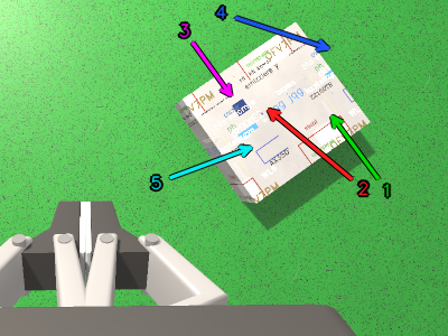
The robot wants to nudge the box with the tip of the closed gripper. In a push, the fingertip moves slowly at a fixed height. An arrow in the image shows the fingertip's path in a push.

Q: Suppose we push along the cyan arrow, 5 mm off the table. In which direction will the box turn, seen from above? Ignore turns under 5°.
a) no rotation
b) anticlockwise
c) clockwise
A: b

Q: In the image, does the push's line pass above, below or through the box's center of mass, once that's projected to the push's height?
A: Below it

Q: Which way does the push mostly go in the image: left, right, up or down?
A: right

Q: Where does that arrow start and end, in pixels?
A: From [170, 177] to [250, 148]
